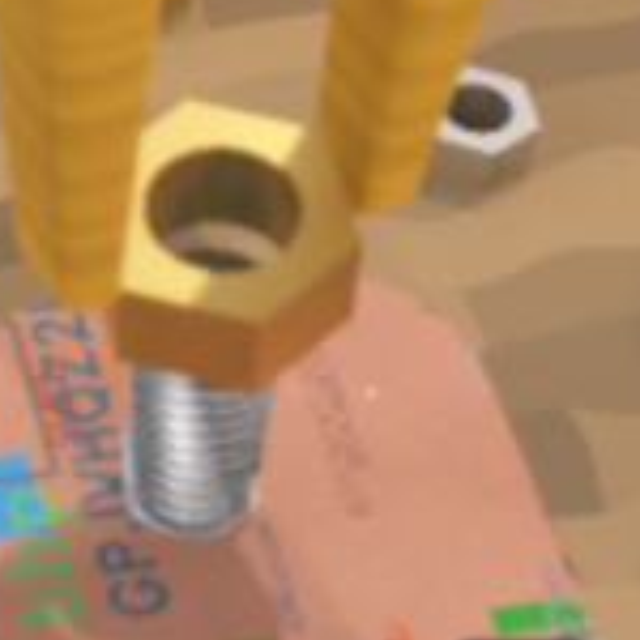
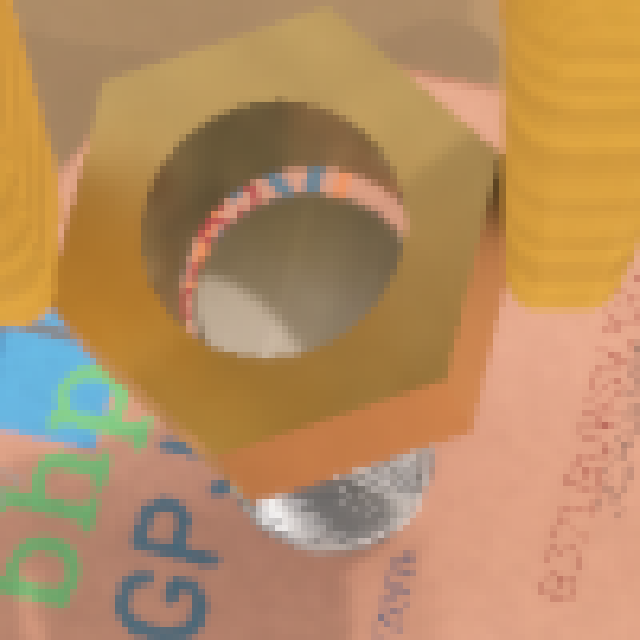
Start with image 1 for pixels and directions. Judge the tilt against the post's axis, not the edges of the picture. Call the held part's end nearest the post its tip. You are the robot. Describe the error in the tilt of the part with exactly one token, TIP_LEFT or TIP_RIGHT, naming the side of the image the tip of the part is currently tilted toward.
TIP_RIGHT
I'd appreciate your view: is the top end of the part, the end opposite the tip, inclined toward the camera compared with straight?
Yes
